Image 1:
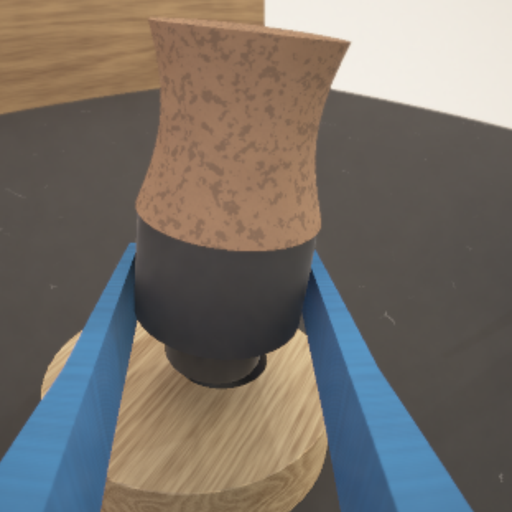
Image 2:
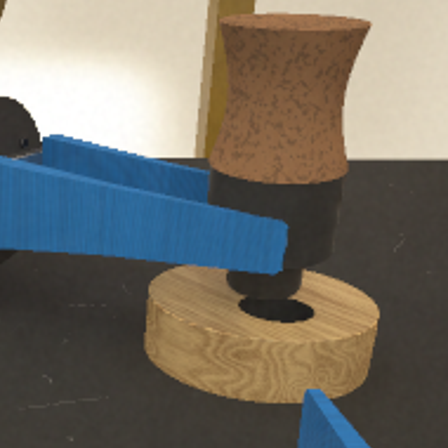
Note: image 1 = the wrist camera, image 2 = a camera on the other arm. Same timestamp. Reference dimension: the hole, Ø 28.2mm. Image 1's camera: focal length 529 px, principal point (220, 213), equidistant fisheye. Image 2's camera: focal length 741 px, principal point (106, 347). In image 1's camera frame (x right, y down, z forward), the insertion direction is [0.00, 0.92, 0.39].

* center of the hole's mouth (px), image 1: (221, 358)
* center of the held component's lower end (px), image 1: (211, 354)
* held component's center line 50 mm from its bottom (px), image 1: (230, 193)
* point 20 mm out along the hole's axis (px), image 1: (221, 305)
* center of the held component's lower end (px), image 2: (263, 284)
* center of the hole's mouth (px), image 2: (276, 308)
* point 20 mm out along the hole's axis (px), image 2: (283, 256)
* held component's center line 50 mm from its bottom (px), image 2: (278, 151)
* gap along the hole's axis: 7 mm
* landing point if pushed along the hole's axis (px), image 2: (260, 302)
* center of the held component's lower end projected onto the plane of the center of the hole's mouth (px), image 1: (211, 372)
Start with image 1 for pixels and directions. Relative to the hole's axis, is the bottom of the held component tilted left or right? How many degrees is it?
left, 6°
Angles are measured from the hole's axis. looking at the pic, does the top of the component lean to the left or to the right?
right
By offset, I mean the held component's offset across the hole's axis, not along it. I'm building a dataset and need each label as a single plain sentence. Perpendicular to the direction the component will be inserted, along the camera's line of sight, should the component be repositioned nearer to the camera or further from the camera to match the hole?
It should be repositioned further from the camera.
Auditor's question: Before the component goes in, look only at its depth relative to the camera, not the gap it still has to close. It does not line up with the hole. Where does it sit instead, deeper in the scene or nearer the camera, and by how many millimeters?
Nearer the camera, 7 mm
